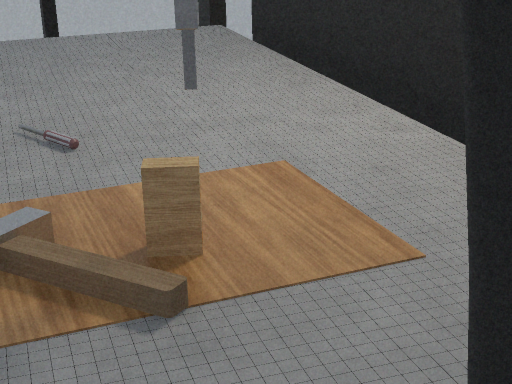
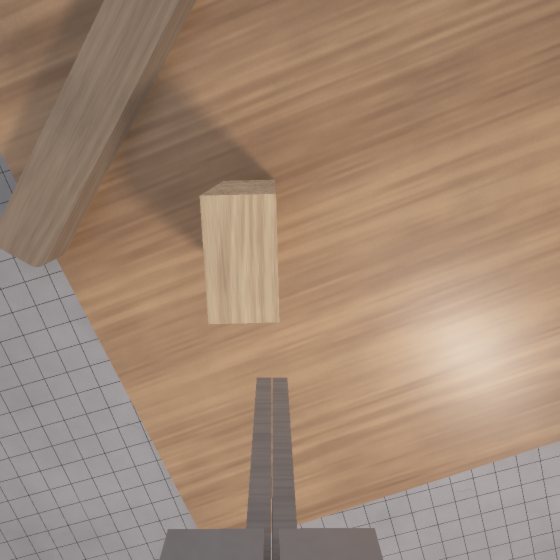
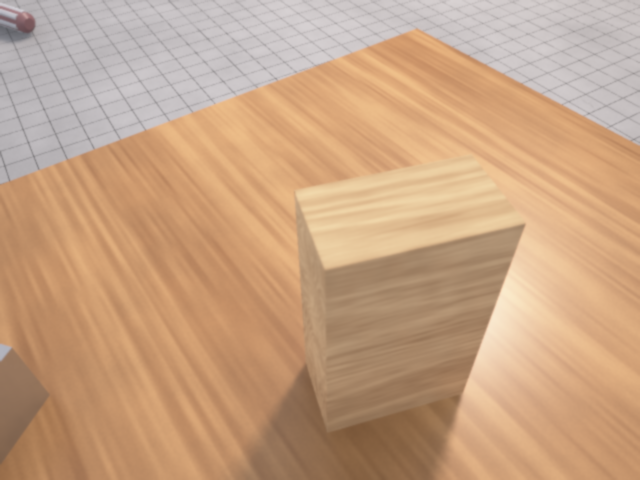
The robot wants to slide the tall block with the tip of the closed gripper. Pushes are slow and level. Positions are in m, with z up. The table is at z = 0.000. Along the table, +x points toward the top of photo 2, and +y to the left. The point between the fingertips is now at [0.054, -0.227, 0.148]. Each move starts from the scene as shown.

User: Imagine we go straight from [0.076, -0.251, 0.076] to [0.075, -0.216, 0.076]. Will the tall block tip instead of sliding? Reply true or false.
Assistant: true

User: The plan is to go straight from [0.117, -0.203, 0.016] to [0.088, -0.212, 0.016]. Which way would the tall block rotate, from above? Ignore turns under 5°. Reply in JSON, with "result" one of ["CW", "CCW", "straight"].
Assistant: {"result": "straight"}

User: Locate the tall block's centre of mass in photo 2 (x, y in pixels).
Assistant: [246, 240]
